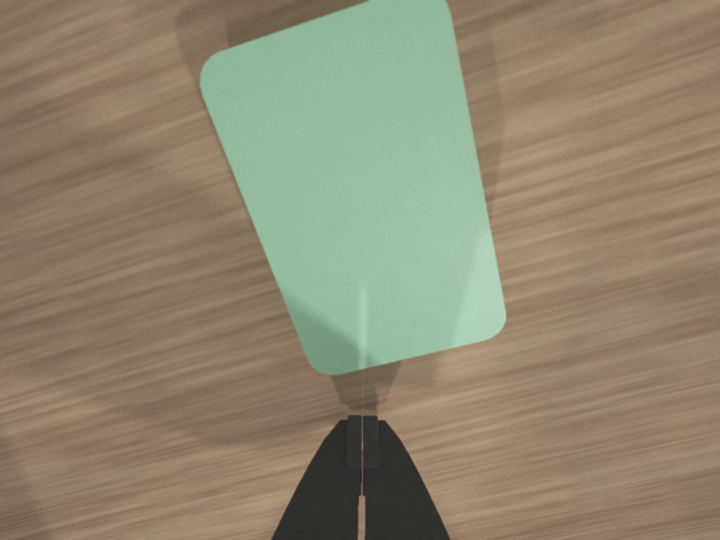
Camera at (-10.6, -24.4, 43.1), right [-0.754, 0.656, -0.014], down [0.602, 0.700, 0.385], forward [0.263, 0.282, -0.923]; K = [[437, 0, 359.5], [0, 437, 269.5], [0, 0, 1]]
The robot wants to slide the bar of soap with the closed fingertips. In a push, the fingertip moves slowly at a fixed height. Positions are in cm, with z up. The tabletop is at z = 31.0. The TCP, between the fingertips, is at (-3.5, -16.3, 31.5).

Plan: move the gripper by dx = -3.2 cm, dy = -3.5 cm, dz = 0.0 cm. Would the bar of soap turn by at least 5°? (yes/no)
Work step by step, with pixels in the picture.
The push goes from (362, 428) to (365, 303).
In the picture, it goes mostly up.
The center of mass is at (368, 201). Projected to the push's height, it's at (368, 195).
The push's line passes through the center of mass.
Pushing up, through the center of mass, slides it with almost no turn.
Answer: no
